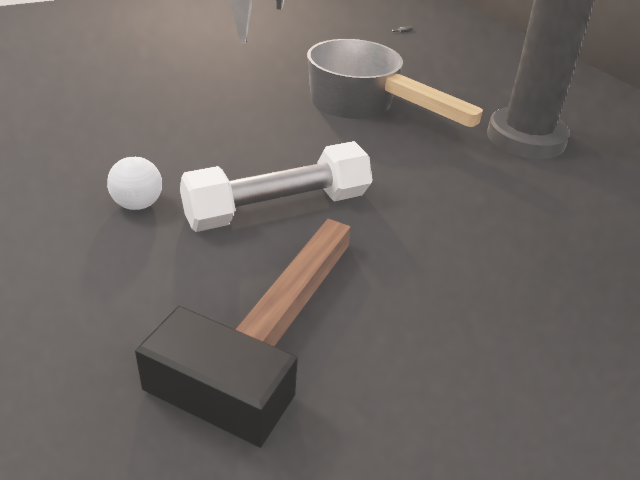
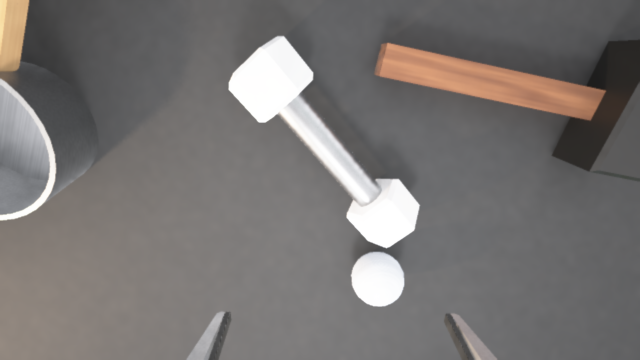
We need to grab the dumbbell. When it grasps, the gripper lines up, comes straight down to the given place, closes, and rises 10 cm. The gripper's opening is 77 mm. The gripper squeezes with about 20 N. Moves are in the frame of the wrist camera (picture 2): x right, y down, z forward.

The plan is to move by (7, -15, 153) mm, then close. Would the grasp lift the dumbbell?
No

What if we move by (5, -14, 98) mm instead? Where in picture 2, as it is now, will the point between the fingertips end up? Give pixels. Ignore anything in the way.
(337, 231)

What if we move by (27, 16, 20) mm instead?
(399, 332)

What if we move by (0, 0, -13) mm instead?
(340, 335)

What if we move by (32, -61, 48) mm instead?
(394, 157)

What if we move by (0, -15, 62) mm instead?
(331, 241)
